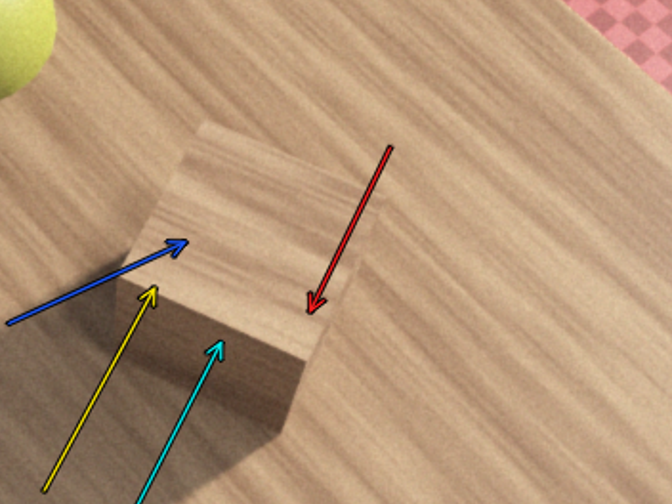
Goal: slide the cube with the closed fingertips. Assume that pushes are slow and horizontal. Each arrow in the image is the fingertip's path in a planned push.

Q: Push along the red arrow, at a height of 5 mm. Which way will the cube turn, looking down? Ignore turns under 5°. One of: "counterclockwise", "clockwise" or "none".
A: clockwise
